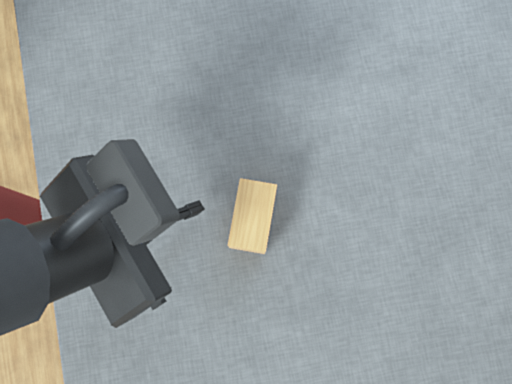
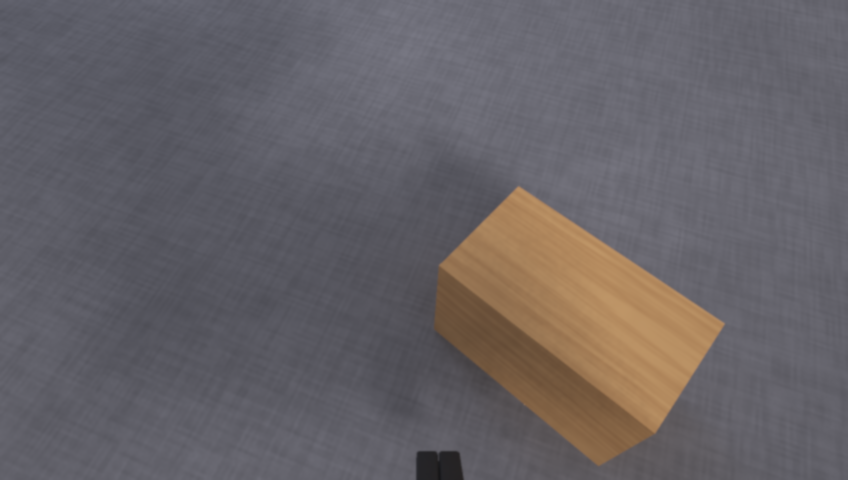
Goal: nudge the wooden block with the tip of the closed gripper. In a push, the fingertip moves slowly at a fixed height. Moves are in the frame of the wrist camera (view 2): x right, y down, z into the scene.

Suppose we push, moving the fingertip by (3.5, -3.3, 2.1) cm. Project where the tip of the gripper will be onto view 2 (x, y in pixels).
(554, 331)

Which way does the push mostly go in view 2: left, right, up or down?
up

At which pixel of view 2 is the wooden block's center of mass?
(558, 326)

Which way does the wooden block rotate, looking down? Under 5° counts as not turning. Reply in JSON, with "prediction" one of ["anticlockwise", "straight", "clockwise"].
{"prediction": "straight"}
